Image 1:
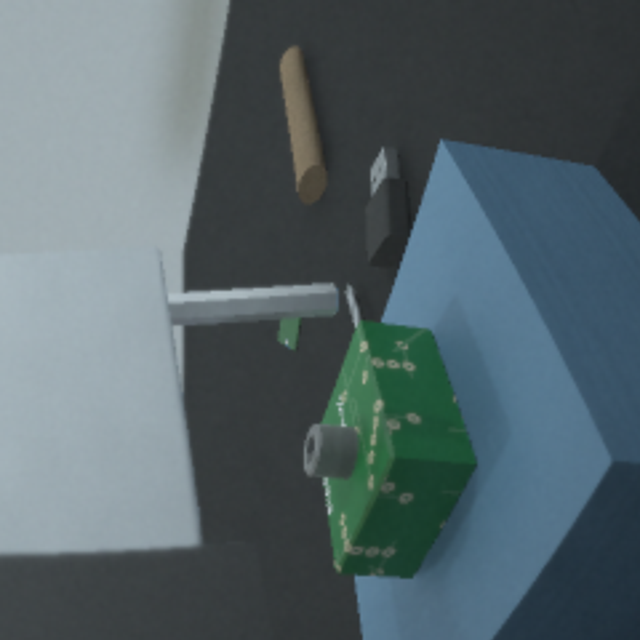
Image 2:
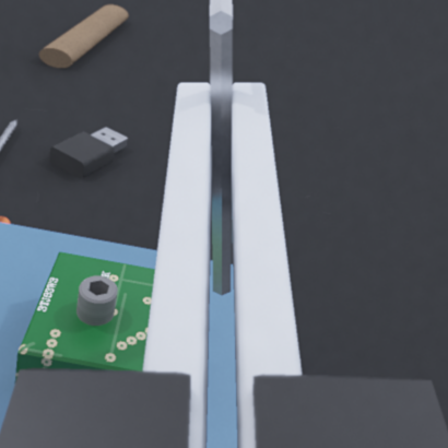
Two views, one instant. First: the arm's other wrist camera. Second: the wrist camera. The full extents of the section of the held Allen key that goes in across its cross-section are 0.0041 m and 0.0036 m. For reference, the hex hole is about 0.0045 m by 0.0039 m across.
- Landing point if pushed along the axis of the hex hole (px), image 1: (356, 301)

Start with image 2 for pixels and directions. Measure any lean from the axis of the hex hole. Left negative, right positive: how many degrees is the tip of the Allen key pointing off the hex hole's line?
10°

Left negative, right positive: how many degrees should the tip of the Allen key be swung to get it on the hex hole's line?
-10°

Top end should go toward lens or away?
away

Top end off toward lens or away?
toward
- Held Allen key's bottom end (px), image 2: (221, 288)
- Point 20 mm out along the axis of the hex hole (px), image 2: (110, 202)
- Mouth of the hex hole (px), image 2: (98, 287)
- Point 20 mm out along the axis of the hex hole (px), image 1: (173, 433)
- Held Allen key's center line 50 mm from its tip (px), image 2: (221, 63)
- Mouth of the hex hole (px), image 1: (310, 449)
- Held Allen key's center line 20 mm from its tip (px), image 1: (183, 309)
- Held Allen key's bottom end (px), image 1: (335, 299)

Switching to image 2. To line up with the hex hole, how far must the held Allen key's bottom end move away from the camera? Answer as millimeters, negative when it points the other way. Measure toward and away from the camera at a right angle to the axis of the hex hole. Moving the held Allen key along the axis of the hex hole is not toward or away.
-3.0

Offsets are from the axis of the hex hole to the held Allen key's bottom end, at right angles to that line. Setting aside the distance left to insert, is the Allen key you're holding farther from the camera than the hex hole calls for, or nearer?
Farther
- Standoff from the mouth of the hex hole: 2.8 mm
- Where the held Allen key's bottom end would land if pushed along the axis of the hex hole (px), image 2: (219, 299)

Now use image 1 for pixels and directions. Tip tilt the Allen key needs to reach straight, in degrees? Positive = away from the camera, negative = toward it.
+2°

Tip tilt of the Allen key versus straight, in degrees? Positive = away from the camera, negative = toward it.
-2°
